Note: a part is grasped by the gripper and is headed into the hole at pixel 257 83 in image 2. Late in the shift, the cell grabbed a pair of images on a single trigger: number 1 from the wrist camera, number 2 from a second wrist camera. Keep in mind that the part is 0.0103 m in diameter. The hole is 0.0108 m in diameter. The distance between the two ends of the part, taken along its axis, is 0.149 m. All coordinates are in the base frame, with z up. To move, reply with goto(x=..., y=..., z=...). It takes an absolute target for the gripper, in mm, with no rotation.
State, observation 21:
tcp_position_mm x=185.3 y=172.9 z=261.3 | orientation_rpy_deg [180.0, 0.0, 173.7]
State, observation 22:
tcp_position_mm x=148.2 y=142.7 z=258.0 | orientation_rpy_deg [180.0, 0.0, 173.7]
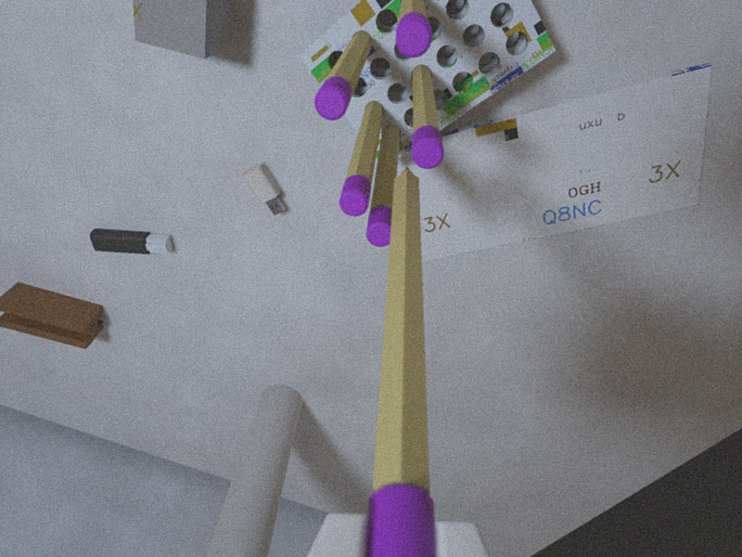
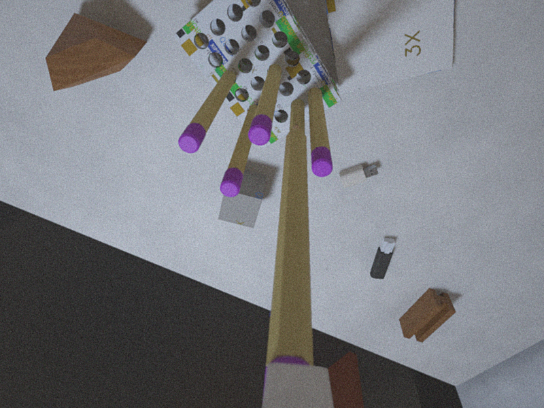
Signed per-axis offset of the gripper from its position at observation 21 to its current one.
x=-37.1 y=-30.2 z=-3.3
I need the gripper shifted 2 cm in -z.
goto(x=148.2, y=142.7, z=238.0)
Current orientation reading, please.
[180.0, 0.0, 173.7]
